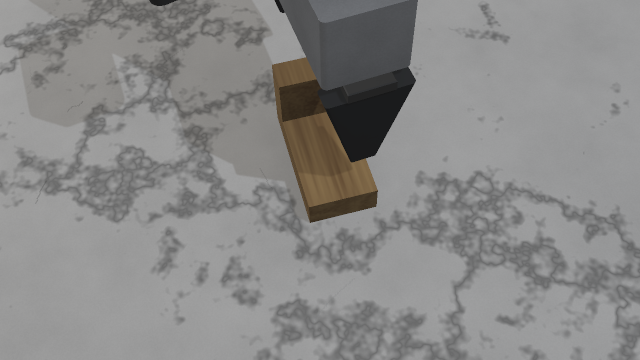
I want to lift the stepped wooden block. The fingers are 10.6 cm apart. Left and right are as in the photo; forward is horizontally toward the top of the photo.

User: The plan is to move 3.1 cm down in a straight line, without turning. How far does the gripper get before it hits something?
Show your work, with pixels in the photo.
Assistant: Path of the gripper's tip: (322, 75) to (323, 112)
Height above the table: 3.8 cm to 0.7 cm
After 2.2 cm, a finger hits the stepped wooden block at (348, 178).
Answer: About 2.2 cm
